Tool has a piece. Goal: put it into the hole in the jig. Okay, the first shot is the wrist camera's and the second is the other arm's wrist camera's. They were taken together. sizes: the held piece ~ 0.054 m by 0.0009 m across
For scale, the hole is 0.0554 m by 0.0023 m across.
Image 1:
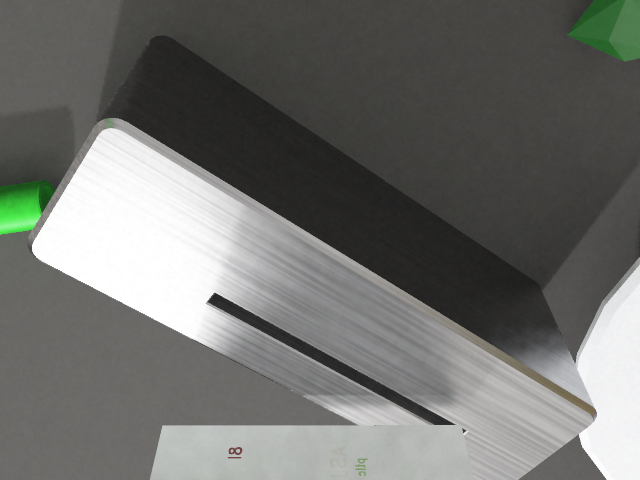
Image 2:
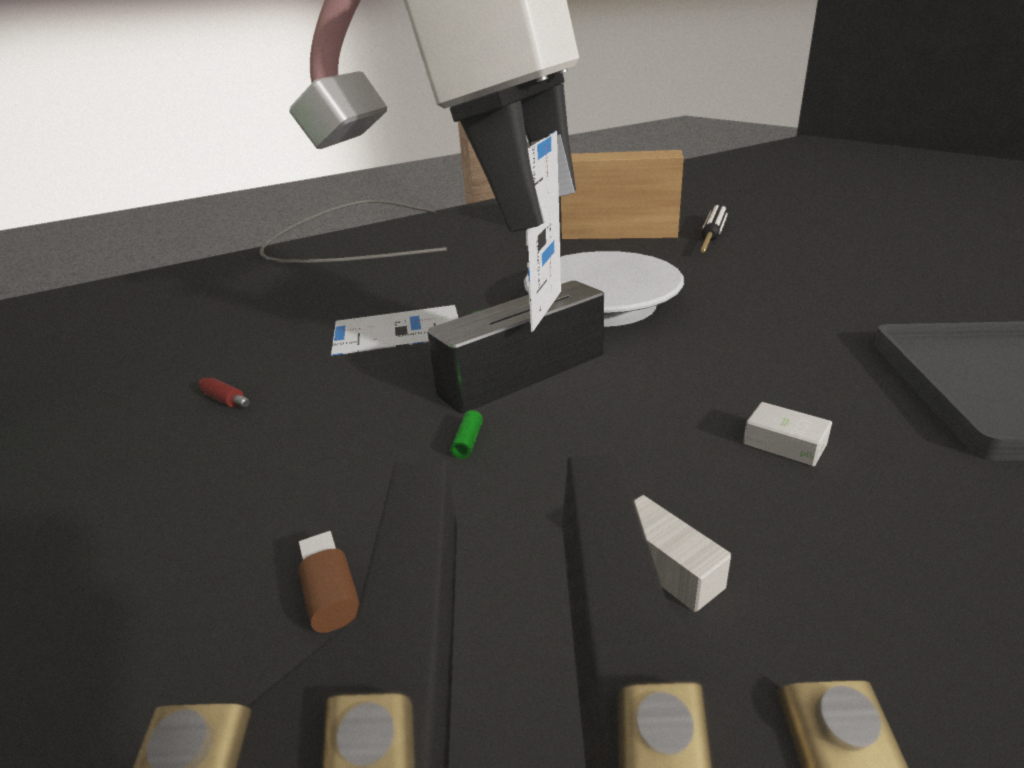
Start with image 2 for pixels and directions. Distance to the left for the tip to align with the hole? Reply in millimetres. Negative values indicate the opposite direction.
8.3
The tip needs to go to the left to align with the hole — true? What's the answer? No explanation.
yes
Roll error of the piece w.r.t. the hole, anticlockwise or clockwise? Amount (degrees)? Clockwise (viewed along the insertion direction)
anticlockwise, 36 deg
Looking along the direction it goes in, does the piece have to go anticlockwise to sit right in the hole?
No
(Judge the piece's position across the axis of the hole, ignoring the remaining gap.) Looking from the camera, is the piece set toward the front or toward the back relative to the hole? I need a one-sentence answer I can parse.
It is set toward the front.
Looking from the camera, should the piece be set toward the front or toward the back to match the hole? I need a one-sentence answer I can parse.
It should be set toward the back.
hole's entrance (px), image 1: (346, 372)
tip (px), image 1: (312, 426)
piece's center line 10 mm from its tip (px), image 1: (312, 471)
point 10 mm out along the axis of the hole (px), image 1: (348, 414)
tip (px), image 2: (547, 310)
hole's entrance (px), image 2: (531, 309)
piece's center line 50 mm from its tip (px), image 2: (543, 217)
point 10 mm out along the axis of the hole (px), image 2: (530, 292)
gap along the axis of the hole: 2.8 mm
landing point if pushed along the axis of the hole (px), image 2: (547, 315)
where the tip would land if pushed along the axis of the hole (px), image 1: (312, 414)
